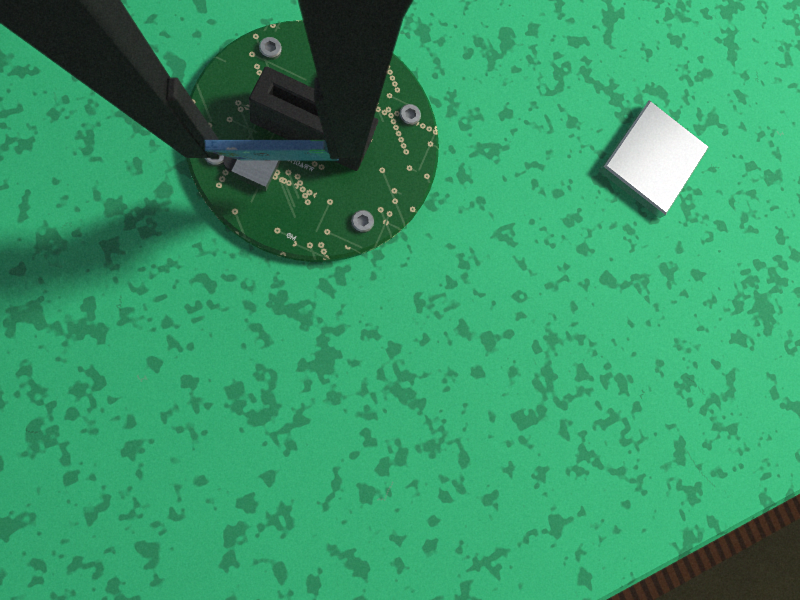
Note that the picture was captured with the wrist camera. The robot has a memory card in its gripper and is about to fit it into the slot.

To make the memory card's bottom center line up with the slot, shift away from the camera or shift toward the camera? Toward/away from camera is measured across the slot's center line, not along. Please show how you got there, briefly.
Bottom at (289, 156), slot at (314, 109)
Gap along the axis ≈ 6.6 mm
Pushed straight in, it lands at (288, 165)
Its miss has a component of 60.2 px toward the camera
Scale that way ≈ 3.64 px/mm
Offset = 60.2 / 3.64 = 16.5 mm
So: away
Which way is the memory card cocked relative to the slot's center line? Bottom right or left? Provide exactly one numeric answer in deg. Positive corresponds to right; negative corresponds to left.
9
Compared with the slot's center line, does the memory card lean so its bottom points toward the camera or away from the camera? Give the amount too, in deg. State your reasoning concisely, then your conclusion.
Bottom at (289, 156)
30 mm back along its center line: (266, 146)
If it were straight, that would be at (294, 101)
The difference has a component of 44.9 px toward the camera
At about 4.6 px/mm, that's 44.9 / 4.6 = 9.8 mm
Its top leans asin(9.8 / 30) = 19° that way, so its bottom points away from the camera
So: 19° away
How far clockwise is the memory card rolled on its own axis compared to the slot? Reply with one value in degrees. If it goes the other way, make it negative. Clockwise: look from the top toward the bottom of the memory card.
-24
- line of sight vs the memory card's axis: 10°
